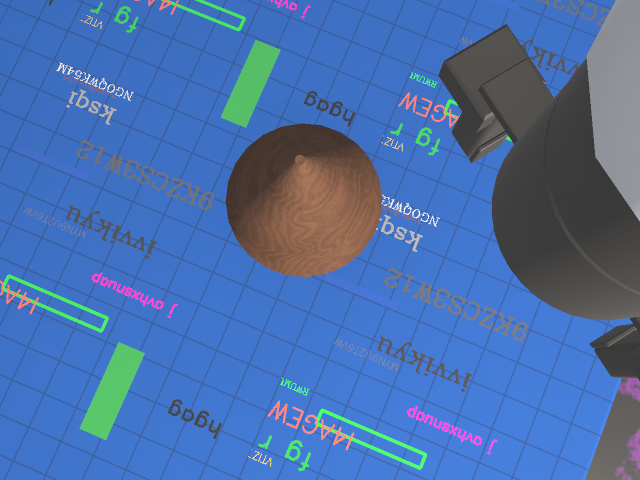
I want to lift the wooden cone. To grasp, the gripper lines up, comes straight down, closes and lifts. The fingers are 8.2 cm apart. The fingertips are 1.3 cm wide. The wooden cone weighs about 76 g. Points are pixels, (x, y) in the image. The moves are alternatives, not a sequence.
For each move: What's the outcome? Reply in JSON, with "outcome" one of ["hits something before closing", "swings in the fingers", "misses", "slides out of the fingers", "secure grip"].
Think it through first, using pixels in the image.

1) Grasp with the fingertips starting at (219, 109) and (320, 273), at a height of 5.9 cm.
Way in: clear.
The fingers overlap it by 0.4 cm from their tips.
They meet a corner or a slope.
That's too steep for friction to hold.
Answer: {"outcome": "slides out of the fingers"}

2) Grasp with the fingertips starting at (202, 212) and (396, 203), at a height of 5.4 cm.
Way in: clear.
The fingers overlap it by 1.1 cm from their tips.
They meet a corner or a slope.
That's too steep for friction to hold.
Answer: {"outcome": "slides out of the fingers"}
